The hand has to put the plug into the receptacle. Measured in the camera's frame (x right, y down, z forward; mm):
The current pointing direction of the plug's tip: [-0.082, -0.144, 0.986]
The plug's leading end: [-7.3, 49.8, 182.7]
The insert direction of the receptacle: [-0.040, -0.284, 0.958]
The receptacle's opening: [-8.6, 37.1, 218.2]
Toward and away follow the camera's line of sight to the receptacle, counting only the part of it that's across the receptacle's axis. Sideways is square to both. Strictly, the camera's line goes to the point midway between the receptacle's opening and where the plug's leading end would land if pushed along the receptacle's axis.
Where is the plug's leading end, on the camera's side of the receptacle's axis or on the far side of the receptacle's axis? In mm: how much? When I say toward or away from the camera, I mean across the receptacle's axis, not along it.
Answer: 2 mm to the far side

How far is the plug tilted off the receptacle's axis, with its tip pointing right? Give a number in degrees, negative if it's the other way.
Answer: -2

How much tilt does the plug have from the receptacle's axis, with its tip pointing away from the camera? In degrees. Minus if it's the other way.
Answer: 8
